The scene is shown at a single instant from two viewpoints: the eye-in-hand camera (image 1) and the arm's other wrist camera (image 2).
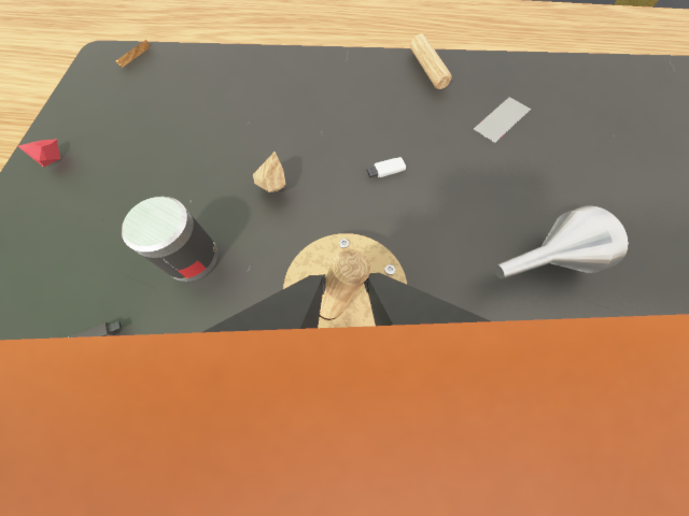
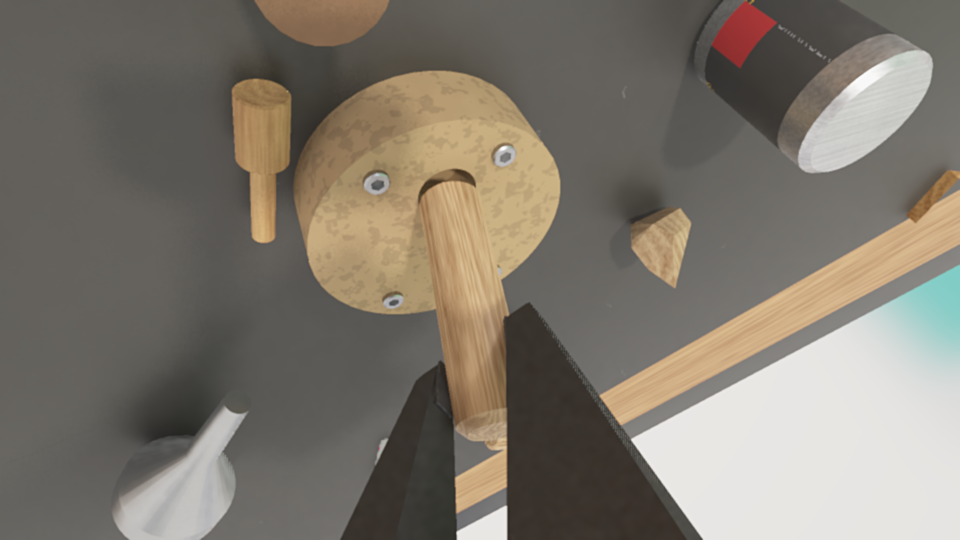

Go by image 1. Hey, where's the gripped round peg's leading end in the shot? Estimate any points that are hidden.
(329, 305)
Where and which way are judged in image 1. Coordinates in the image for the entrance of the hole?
(329, 306)
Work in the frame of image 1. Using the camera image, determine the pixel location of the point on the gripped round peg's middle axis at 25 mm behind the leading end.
(336, 292)
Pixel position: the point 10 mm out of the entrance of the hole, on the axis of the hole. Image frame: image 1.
(328, 301)
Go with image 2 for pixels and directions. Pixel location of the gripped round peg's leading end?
(449, 196)
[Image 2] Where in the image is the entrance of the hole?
(447, 193)
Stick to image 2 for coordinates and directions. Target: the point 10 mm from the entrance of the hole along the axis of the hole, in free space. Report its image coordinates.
(460, 219)
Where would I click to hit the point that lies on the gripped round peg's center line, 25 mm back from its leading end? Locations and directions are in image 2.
(465, 276)
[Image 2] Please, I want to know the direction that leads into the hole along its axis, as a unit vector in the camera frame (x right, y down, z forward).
[-0.36, -0.73, 0.57]
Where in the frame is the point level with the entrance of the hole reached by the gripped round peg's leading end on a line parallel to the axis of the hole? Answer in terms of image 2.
(447, 193)
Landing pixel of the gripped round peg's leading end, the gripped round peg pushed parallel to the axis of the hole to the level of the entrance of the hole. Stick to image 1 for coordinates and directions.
(329, 306)
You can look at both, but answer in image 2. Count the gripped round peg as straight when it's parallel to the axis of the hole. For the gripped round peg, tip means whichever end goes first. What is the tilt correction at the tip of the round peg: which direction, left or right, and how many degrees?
Left, 12°
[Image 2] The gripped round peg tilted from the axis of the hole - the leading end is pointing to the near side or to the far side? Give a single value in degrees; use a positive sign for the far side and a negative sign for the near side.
-2
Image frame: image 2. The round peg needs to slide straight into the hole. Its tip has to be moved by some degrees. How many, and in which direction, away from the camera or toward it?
2 degrees, away from the camera.
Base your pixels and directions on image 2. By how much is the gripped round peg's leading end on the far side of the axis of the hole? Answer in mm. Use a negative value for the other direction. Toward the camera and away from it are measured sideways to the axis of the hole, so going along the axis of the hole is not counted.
0.0
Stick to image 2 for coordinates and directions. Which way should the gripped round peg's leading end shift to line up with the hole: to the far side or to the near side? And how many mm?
0.0 mm
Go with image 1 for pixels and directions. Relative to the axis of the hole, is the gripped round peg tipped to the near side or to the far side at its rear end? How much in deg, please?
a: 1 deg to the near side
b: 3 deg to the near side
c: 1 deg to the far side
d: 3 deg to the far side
b
